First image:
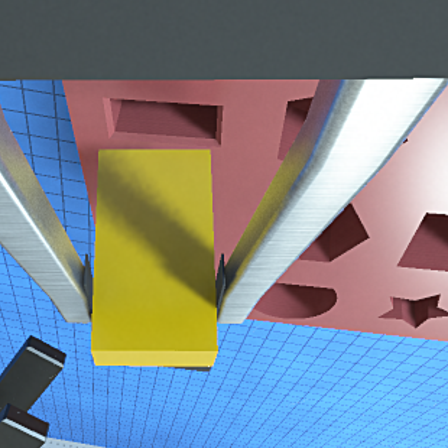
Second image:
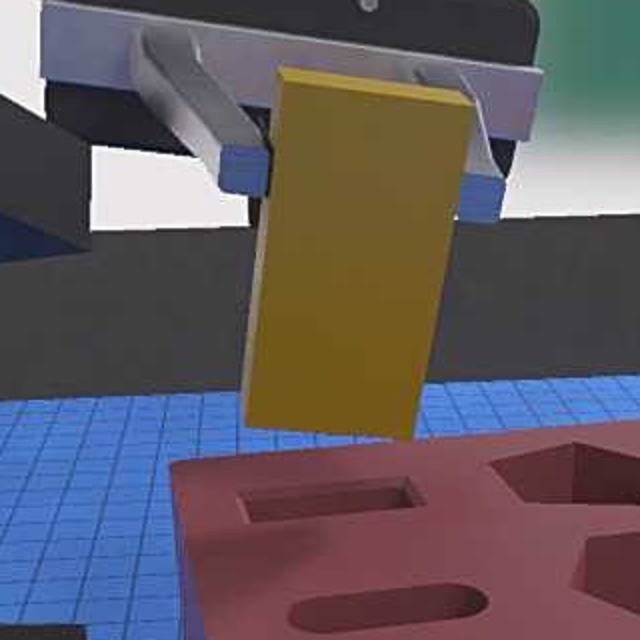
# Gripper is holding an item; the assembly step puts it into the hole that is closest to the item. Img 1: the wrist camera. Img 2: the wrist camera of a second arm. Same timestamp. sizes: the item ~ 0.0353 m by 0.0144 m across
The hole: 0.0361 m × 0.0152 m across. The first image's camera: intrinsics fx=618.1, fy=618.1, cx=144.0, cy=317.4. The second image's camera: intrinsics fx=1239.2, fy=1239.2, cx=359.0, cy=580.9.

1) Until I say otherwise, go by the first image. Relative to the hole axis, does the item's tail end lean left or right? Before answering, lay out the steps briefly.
Leading end at (154, 162)
50 mm back along its center line: (154, 304)
If it were straight, that would be at (128, 294)
The difference has a component of 27.6 px right
At about 3.4 px/mm, that's 27.6 / 3.4 = 8.1 mm
Its tail end leans asin(8.1 / 50) = 9° that way, so its leading end points left
Answer: Right

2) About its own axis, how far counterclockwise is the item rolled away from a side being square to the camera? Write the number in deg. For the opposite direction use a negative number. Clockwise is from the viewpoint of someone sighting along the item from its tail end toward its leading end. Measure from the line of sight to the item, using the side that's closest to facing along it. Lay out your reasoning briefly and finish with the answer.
Across its leading end, its midline runs from (100, 162) to (208, 162)
Square to the camera, that would run from (100, 162) to (208, 162)
So it's rolled about 0°
Answer: 0

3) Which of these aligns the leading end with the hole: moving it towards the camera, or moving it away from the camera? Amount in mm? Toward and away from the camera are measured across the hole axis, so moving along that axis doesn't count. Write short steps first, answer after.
The first image: leading end at (154, 162), hole at (163, 123)
The second image: leading end at (325, 420), hole at (329, 498)
Let g be the gap along the axis, d the offset away from the first image's camera, and s the offset to the right in the first image
s ≈ -0.3 mm
In the first image it looks 12.7 mm out along the axis: 0.72 g + 0.7 d = 12.7
In the second image it looks 16.5 mm out along the axis: 0.93 g - 0.37 d = 16.5
Solving: g = 17.7 mm, d = -0.1 mm
Answer: Away, 0.1 mm

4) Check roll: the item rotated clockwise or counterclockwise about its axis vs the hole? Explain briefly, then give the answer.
Across its leading end, its midline runs from (100, 162) to (208, 162)
Matched to the hole, that would run from (100, 164) to (208, 160)
So it's rolled about 3° clockwise
Answer: Clockwise

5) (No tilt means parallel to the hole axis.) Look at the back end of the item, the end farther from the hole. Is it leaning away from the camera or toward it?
Away
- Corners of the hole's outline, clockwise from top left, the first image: (108, 102), (217, 109), (215, 143), (113, 135)
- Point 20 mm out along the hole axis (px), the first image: (154, 168)
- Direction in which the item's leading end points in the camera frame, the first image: [0.01, -0.93, 0.36]
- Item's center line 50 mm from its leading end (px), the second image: (361, 180)
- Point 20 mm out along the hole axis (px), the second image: (326, 410)
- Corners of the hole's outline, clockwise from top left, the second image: (242, 493), (401, 478), (418, 503), (251, 520)
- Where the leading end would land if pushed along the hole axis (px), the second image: (328, 498)
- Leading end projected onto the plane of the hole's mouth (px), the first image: (162, 122)

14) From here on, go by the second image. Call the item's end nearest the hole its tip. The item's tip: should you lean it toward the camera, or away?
toward

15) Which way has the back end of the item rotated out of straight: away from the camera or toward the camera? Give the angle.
Toward the camera, 5°
